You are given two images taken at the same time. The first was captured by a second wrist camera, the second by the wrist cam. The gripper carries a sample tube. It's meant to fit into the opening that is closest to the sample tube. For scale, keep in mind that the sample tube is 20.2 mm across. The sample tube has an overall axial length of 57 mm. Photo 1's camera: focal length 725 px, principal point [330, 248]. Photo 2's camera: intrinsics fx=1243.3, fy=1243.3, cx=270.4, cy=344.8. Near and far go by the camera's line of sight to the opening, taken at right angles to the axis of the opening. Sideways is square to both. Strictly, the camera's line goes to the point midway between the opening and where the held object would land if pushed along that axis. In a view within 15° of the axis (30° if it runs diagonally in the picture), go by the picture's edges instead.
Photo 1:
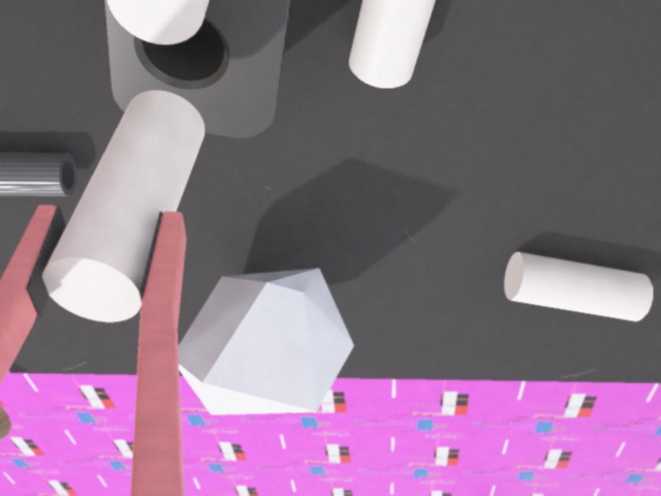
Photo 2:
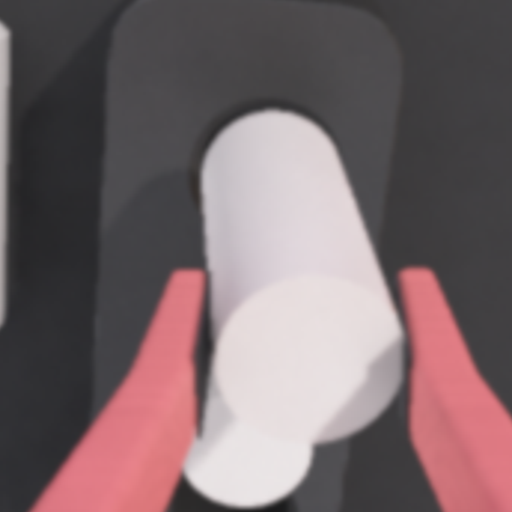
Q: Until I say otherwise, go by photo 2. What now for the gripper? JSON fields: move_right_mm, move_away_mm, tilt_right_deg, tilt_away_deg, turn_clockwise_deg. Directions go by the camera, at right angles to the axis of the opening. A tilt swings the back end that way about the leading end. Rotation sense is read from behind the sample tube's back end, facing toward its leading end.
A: {"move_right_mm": -0.7, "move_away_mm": 6.6, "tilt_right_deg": -4, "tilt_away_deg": -2, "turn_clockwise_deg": 0}
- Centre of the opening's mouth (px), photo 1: [182, 50]
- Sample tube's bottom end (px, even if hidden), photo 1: [166, 121]
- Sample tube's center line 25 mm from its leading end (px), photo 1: [138, 186]
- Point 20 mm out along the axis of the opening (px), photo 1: [167, 97]
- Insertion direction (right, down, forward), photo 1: [0.05, -0.76, 0.65]
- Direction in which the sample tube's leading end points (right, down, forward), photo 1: [0.12, -0.73, 0.68]
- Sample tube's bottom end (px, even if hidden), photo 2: [271, 177]
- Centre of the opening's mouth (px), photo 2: [266, 175]
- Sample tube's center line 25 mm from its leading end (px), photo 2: [285, 244]
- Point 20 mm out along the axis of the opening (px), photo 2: [267, 216]
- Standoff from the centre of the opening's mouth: 21.4 mm
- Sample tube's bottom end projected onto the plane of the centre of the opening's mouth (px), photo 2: [270, 136]
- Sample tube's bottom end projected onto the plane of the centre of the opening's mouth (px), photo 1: [182, 70]
